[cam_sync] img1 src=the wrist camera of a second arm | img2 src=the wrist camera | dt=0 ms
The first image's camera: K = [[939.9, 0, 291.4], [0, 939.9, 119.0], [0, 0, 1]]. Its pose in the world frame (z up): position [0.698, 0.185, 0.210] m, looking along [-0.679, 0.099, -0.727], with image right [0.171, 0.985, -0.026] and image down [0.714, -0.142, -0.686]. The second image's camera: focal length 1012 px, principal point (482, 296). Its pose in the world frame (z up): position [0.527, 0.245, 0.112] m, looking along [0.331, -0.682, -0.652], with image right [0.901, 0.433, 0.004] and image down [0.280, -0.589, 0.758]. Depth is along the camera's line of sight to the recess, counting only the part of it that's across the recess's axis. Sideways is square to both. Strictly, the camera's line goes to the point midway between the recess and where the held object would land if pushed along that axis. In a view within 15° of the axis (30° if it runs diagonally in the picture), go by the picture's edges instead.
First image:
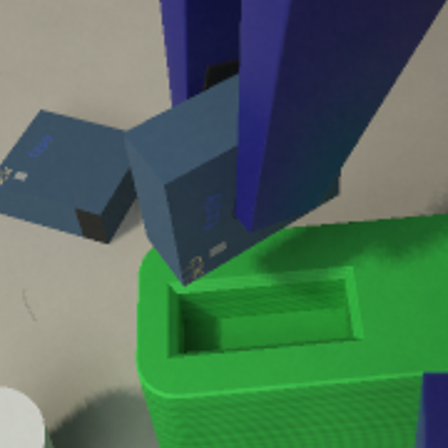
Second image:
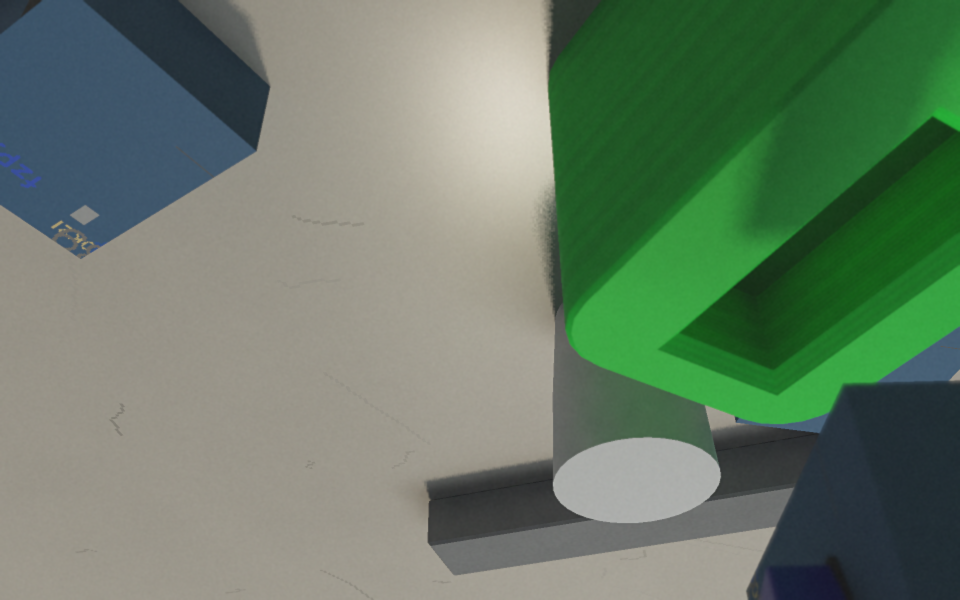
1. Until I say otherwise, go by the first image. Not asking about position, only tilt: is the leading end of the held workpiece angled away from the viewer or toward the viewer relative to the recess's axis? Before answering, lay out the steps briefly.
If it were straight, the held workpiece would be seen about 38° from end-on
It's seen about 36° from end-on
Its rear end leans 38 - 36 = 2° toward the viewer, so its leading end points away from the viewer
Final answer: away

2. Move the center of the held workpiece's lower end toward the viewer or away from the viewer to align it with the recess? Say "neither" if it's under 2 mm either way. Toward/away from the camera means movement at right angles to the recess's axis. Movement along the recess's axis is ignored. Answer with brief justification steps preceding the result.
The first image: leading end at (244, 215), recess at (263, 310)
The second image: leading end at (865, 501), recess at (846, 273)
Let g be the gap along the axis, d the offset away from the first image's camera, and s the offset to the right in the first image
s ≈ -1.9 mm
In the first image it looks 17.7 mm out along the axis: 0.53 g + 0.85 d + 0.01 s = 17.7
In the second image it looks 18.8 mm out along the axis: 0.78 g - 0.52 d - 0.36 s = 18.8
Solving: g = 26.2 mm, d = 4.5 mm
Final answer: toward

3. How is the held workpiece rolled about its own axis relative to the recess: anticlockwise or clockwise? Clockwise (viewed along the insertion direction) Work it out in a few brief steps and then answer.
Across its leading end, its midline runs from (165, 261) to (319, 172)
Matched to the recess, that would run from (152, 223) to (336, 207)
So it's rolled about 30° anticlockwise
Final answer: anticlockwise
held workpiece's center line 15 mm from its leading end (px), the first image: (240, 165)
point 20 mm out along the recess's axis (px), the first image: (258, 253)
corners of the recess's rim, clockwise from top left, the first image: (176, 289), (345, 273), (354, 332), (177, 348)
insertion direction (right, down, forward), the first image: [0.03, 0.69, 0.73]
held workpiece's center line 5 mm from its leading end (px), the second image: (882, 556)
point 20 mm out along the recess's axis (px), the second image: (899, 441)
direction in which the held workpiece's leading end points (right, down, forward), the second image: [-0.03, -0.76, 0.65]
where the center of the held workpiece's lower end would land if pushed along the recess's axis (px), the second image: (800, 270)
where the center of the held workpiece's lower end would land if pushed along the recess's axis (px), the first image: (252, 292)
